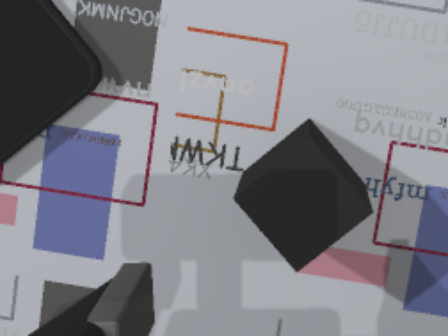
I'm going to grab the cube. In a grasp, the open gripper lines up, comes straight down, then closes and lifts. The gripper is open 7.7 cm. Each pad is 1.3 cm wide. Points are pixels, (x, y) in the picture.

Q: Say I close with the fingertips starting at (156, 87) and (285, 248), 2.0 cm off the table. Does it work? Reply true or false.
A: false
